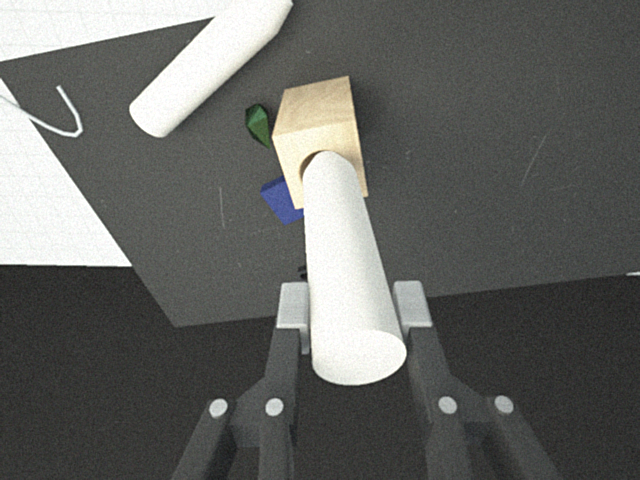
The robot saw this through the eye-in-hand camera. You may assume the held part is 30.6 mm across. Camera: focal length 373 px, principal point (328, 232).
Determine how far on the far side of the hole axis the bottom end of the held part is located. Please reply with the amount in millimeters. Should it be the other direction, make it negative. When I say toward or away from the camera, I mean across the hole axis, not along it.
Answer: -7
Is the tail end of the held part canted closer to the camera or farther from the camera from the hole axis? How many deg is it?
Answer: 0 degrees
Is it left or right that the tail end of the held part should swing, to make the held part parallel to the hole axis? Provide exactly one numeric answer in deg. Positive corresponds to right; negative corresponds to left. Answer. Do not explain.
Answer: -4
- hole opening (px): (324, 173)
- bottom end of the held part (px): (327, 165)
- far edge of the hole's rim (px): (324, 194)
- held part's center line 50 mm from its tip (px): (335, 212)
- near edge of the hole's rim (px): (324, 151)
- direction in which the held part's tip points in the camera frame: [-0.08, -0.62, 0.78]
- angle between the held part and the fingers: 4 degrees
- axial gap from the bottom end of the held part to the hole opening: 2 mm
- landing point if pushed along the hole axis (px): (327, 163)
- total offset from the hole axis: 7 mm
